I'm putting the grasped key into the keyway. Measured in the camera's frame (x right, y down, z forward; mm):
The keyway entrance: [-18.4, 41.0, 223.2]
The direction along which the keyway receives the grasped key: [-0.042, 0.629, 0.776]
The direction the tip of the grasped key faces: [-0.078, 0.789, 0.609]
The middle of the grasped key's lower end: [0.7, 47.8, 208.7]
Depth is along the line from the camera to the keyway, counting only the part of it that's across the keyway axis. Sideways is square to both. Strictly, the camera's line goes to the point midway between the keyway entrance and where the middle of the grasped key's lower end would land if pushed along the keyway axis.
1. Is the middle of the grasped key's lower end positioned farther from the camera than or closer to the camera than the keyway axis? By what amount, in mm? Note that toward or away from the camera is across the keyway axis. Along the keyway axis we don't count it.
14.5 mm closer

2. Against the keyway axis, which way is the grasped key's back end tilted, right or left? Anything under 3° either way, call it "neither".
neither

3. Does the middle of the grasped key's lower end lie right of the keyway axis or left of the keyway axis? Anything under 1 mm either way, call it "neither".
right

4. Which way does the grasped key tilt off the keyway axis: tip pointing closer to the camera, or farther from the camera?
closer
